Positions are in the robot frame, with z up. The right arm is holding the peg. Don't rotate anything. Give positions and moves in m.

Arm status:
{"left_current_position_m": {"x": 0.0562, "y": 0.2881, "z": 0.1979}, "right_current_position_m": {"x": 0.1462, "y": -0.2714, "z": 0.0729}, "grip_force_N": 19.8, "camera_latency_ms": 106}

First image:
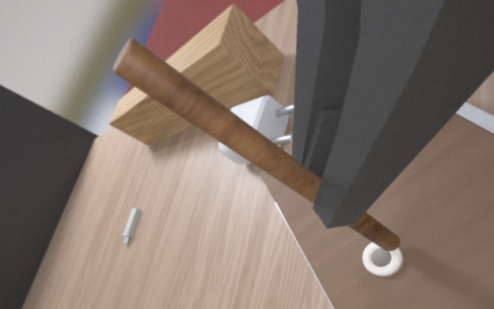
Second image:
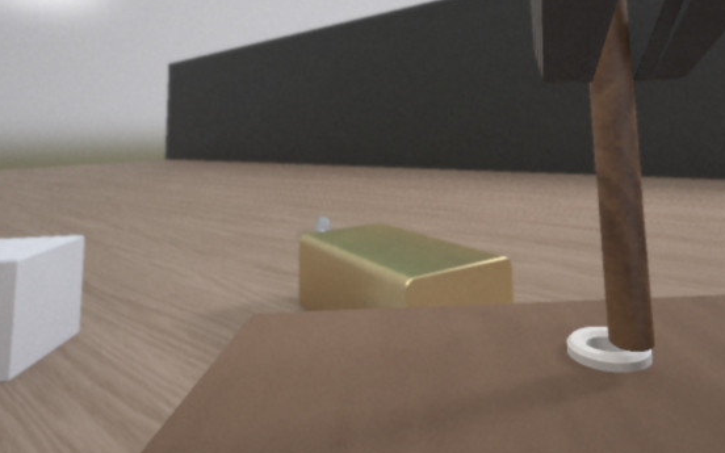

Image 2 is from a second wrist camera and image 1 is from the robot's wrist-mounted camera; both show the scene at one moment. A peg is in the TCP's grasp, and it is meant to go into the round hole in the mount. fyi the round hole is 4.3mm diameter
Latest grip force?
19.8 N
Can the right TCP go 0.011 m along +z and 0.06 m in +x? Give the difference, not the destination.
{"x": 0.0600, "y": 0.0000, "z": 0.0110}
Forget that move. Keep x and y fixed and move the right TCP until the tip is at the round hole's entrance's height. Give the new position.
{"x": 0.1462, "y": -0.2714, "z": 0.0717}
